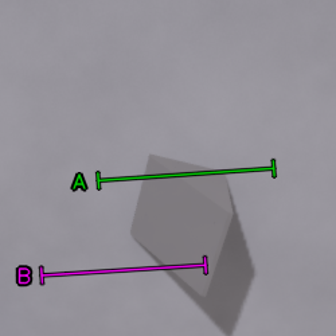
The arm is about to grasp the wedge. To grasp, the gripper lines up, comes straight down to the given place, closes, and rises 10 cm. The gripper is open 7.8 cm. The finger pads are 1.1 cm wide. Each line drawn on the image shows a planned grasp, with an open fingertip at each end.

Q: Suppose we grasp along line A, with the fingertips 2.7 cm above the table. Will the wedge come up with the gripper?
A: No.
